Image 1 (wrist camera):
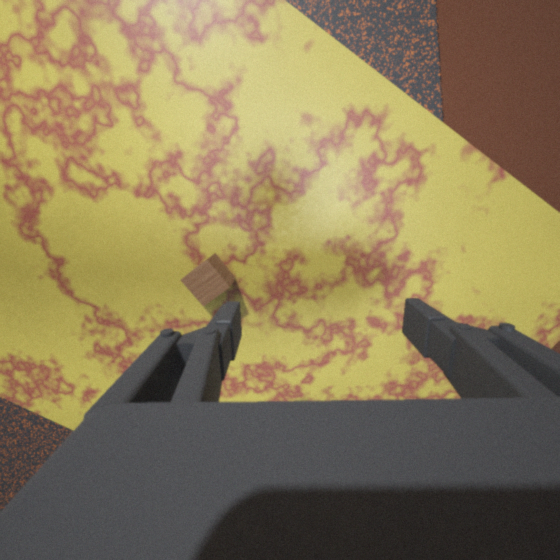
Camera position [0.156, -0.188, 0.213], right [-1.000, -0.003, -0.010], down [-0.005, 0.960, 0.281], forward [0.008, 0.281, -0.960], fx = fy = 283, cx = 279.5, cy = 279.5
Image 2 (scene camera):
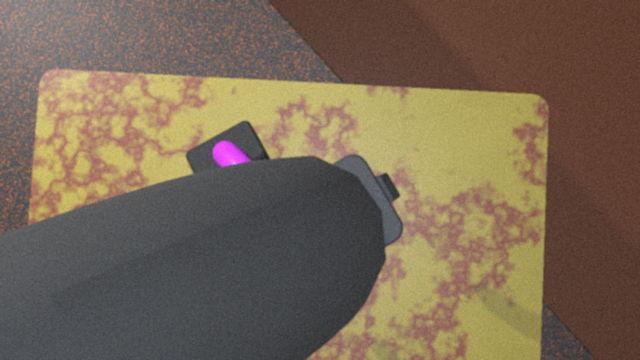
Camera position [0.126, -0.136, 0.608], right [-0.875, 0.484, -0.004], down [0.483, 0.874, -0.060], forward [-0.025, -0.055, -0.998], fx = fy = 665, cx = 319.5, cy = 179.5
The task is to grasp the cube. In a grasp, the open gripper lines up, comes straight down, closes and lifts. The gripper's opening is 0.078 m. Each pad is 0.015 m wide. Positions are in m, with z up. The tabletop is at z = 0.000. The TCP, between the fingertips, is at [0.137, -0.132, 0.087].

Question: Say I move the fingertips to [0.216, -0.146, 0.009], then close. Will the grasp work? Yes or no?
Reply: No
